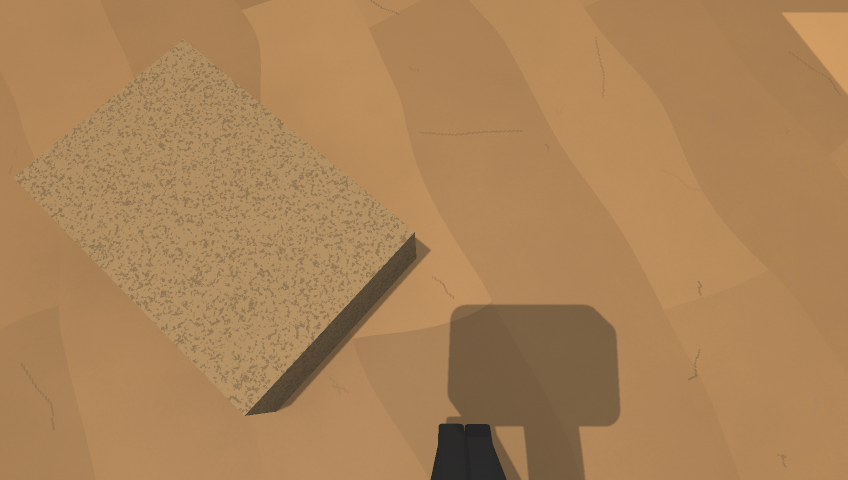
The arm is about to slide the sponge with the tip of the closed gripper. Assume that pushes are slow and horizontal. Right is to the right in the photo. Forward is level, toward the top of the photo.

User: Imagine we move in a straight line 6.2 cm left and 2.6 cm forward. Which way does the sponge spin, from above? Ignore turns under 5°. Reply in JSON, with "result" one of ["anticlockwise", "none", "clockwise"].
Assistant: {"result": "clockwise"}

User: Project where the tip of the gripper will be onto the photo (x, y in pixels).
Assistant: (242, 336)

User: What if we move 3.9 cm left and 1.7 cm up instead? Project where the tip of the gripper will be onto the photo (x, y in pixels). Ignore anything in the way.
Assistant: (301, 440)

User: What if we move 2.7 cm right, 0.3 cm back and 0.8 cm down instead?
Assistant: (559, 444)
